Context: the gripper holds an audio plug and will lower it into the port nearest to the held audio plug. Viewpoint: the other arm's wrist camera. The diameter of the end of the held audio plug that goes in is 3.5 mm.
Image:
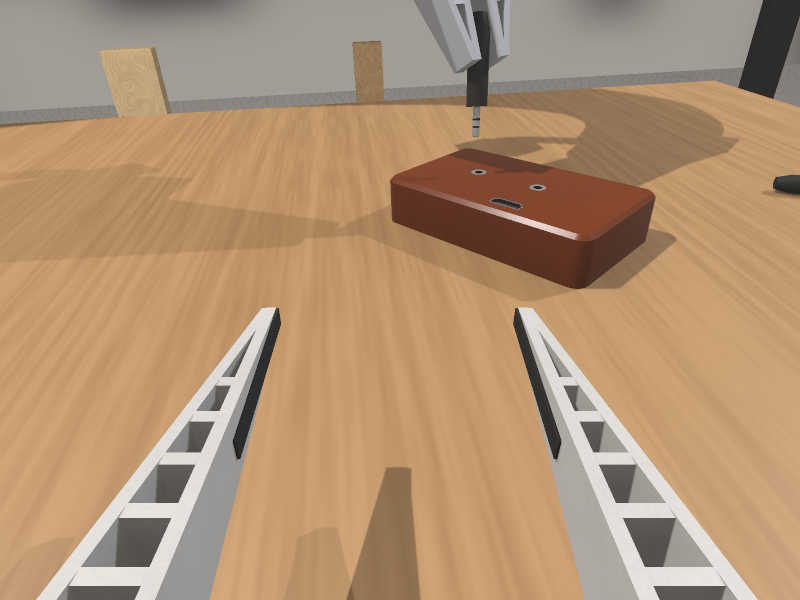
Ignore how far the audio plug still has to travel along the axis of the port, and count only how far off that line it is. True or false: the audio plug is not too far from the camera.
True

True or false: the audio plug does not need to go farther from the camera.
False

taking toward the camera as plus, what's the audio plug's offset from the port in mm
+2.3 mm

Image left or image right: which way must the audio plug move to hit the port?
Image right

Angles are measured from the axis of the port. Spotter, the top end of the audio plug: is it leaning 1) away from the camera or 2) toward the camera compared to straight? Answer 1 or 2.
1
